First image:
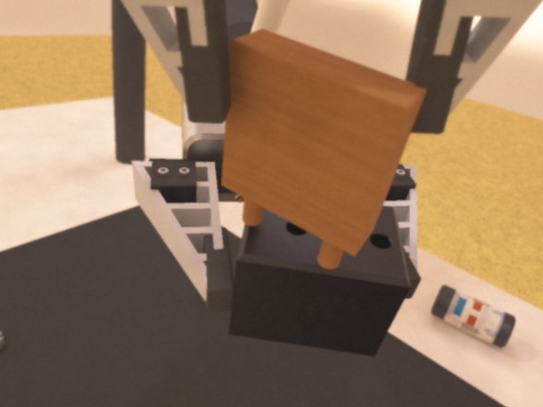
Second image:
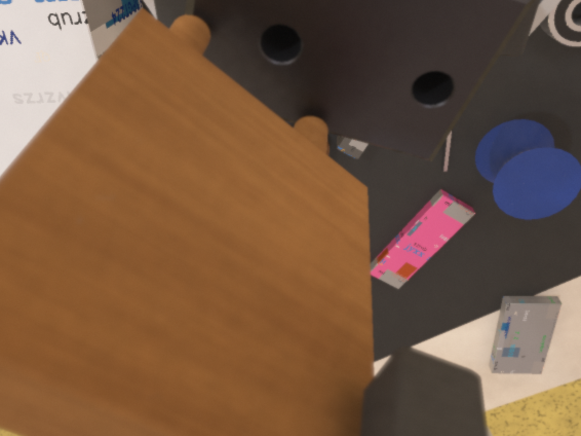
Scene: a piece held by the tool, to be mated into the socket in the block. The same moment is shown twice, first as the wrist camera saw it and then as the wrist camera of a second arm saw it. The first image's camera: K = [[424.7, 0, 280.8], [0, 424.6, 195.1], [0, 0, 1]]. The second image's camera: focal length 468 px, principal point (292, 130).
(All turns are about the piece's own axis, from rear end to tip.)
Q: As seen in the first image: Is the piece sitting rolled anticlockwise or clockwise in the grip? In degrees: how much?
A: clockwise, 28°

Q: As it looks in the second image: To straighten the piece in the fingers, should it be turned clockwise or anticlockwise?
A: anticlockwise

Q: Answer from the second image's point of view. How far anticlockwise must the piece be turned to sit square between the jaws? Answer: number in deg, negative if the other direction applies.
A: 28
